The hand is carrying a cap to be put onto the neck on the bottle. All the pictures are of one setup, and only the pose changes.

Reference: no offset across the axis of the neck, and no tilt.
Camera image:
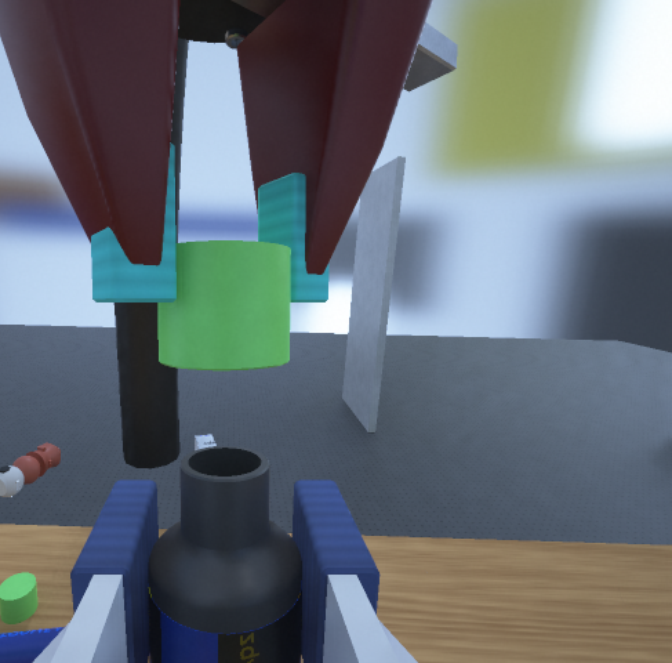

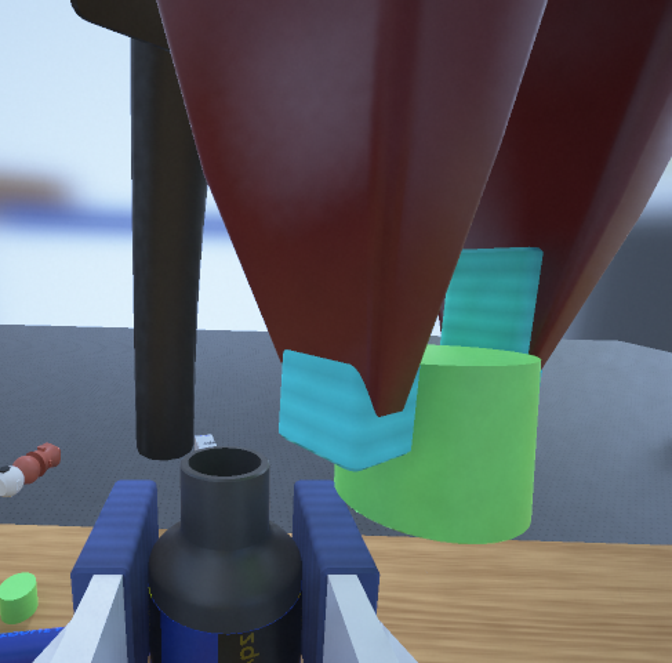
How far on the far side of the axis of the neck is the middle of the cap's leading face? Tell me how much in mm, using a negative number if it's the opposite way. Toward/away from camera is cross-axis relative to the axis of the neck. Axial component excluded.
-12
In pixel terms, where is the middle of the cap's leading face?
[423, 494]

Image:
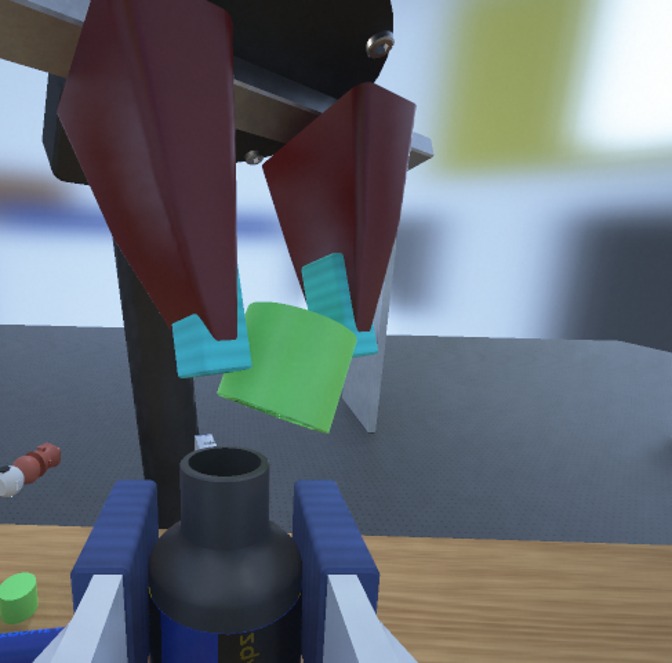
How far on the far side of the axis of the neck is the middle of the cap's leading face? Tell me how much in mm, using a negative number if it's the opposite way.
7
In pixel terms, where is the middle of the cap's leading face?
[270, 414]

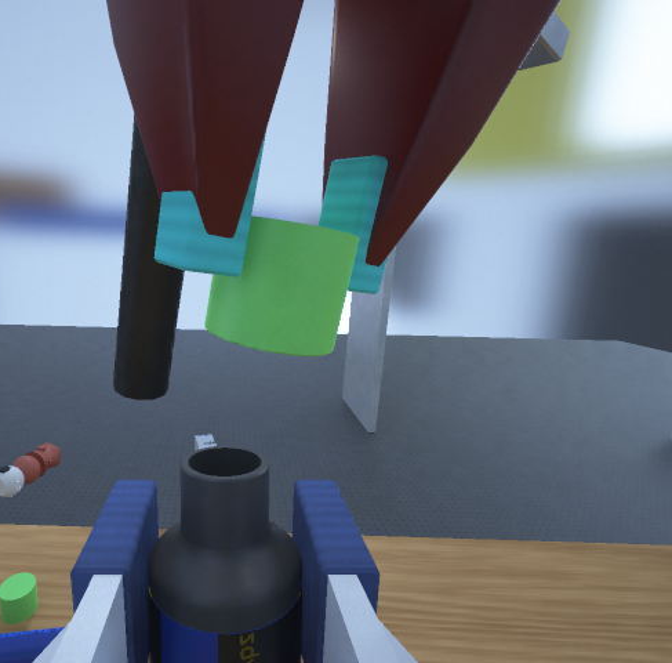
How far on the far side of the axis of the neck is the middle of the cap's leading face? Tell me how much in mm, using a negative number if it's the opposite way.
1
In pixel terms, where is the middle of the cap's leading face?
[267, 337]
